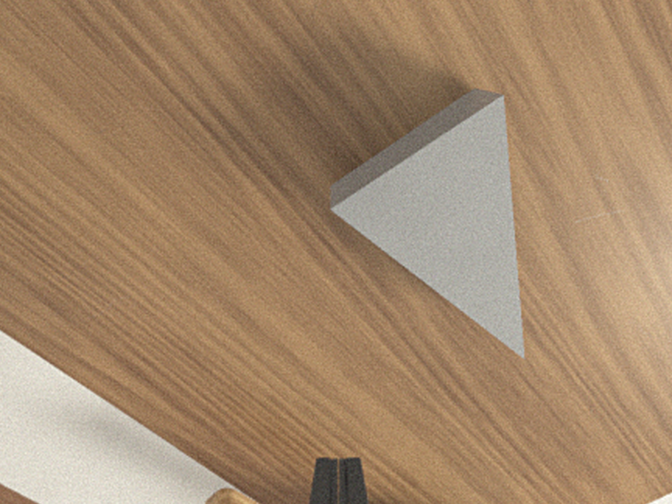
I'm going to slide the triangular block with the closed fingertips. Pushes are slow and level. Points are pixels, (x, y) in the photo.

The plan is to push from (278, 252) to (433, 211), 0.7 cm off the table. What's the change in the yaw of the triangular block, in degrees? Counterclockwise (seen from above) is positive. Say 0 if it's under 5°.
-14
